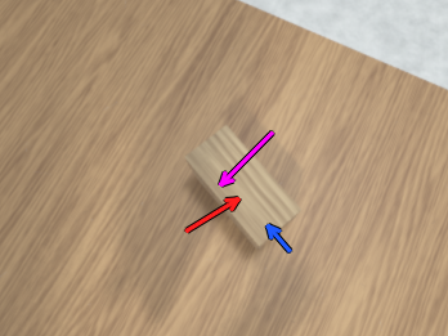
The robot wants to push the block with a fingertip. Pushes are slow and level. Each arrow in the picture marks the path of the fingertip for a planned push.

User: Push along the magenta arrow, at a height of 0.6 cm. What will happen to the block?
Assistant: It slides, and turns counterclockwise by about 50° (seen from above).
